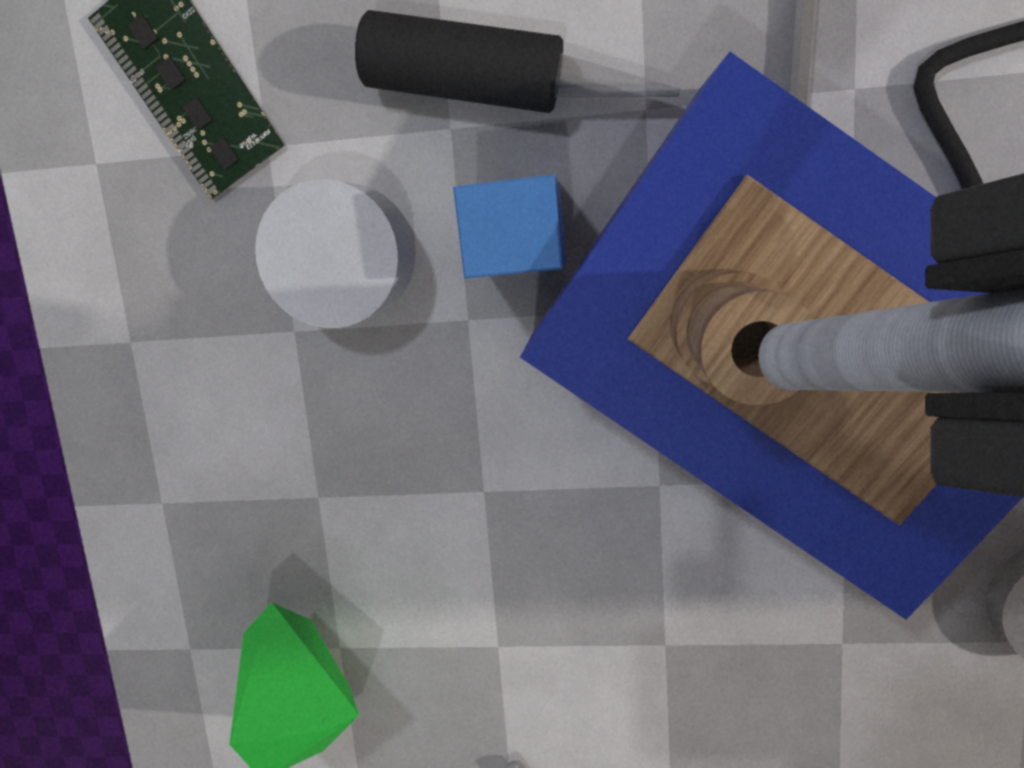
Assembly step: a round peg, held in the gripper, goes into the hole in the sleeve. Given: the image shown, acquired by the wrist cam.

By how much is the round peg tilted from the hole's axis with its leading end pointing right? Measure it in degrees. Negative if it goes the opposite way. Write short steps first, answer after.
Leading end at (784, 357)
30 mm back along its center line: (921, 347)
If it were straight, that would be at (849, 401)
The difference has a component of 72.1 px right
At about 8.59 px/mm, that's 72.1 / 8.59 = 8.4 mm
Its back end leans asin(8.4 / 30) = 16° that way, so its leading end points left
Answer: -16
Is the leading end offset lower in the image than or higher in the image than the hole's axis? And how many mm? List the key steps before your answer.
Leading end at (784, 357), hole at (760, 349)
Gap along the axis ≈ 20.3 mm
Pushed straight in, it lands at (756, 337)
Its miss has a component of 11.5 px up in the image
Scale that way ≈ 5.18 px/mm
Offset = 11.5 / 5.18 = 2.2 mm
Answer: 2.2 mm higher
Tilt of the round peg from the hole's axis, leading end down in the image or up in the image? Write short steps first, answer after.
Leading end at (784, 357)
30 mm back along its center line: (921, 347)
If it were straight, that would be at (849, 401)
The difference has a component of 52.3 px up in the image
At about 8.07 px/mm, that's 52.3 / 8.07 = 6.5 mm
Its back end leans asin(6.5 / 30) = 13° that way, so its leading end points down in the image
Answer: Down
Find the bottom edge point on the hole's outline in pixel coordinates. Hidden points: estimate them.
(758, 376)
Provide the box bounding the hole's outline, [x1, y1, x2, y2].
[731, 321, 789, 376]
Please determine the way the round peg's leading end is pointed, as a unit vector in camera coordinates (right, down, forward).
[-0.18, 0.00, 0.98]
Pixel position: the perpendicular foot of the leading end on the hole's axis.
(789, 370)
